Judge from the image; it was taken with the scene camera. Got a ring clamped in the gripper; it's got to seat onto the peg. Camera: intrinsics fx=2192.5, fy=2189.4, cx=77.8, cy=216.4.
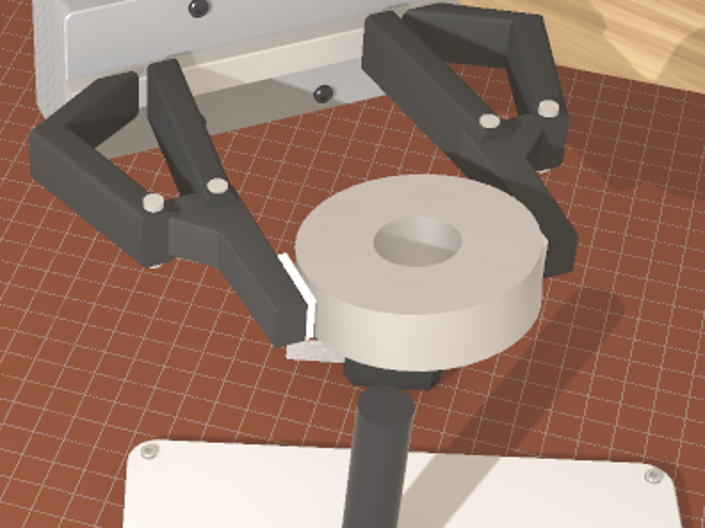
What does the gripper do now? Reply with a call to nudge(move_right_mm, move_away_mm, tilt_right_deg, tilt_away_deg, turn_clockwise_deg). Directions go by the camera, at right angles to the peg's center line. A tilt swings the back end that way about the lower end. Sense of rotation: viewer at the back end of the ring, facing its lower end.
nudge(-4.0, 0.3, 8, -6, 0)
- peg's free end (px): (385, 405)
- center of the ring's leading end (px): (419, 297)
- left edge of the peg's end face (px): (357, 401)
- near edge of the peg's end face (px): (382, 425)
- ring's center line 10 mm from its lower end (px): (418, 259)
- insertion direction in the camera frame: [0.00, 0.75, 0.66]
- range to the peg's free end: 50.4 cm
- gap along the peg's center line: 35 mm
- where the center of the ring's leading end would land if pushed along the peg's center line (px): (403, 408)
